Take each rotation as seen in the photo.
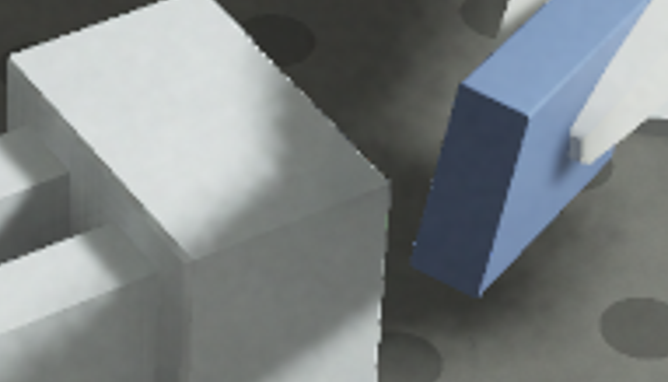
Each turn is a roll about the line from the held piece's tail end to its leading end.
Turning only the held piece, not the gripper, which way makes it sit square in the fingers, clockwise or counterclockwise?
counterclockwise

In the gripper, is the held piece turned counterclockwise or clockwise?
clockwise
